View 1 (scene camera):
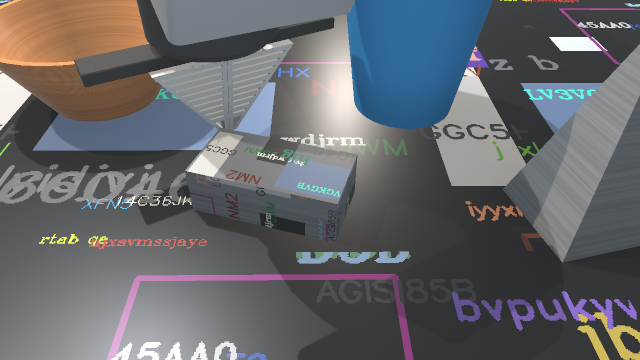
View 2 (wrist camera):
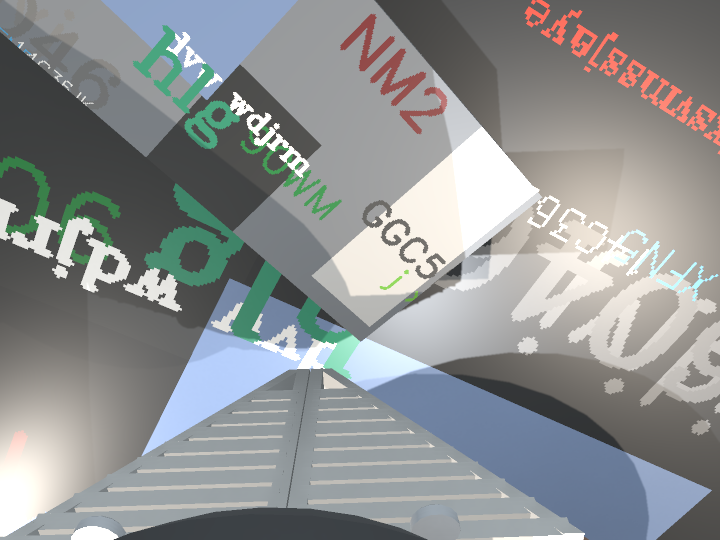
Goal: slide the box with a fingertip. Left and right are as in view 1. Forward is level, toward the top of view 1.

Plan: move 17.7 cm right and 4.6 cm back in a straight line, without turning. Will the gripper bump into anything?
Yes.
